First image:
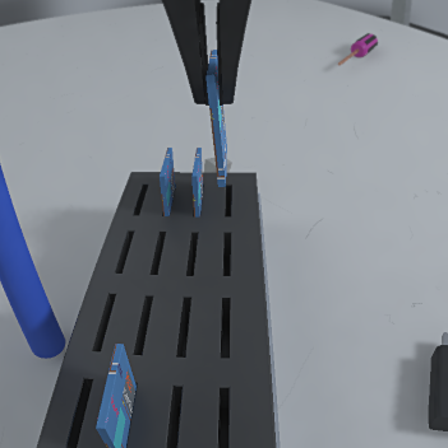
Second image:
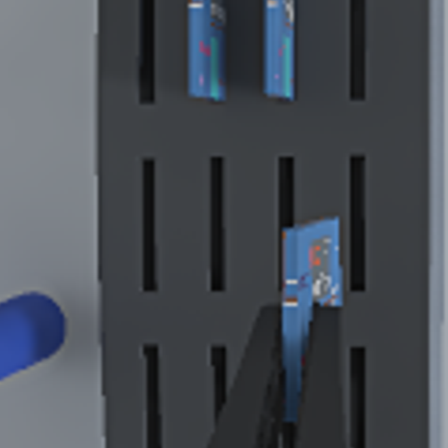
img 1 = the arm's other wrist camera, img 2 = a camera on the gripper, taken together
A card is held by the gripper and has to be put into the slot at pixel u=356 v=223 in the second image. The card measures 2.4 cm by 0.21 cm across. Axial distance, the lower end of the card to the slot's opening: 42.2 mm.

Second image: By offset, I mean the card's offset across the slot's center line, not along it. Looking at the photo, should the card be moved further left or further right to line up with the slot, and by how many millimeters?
Further right, 0.8 mm
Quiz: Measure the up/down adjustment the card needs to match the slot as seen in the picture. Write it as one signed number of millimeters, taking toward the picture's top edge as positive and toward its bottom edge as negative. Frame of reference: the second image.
+9.1 mm
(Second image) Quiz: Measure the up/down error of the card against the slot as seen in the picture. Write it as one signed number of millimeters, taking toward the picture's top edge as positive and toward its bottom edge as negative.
-9.1 mm
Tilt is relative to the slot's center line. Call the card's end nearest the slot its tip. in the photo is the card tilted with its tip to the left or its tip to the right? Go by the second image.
right
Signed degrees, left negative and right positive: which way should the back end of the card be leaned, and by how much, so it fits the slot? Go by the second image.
+4°
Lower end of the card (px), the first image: (223, 165)
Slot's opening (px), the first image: (227, 252)
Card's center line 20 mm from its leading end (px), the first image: (216, 102)
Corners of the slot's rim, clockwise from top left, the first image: (224, 231), (230, 231), (230, 275), (222, 275)
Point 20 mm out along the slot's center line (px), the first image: (226, 208)
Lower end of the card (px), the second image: (333, 299)
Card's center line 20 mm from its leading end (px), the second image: (308, 315)
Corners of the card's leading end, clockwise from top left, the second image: (325, 218), (339, 218), (341, 379), (327, 378)
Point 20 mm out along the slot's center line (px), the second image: (348, 229)
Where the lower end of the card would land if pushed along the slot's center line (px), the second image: (352, 273)
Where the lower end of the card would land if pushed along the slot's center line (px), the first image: (224, 269)
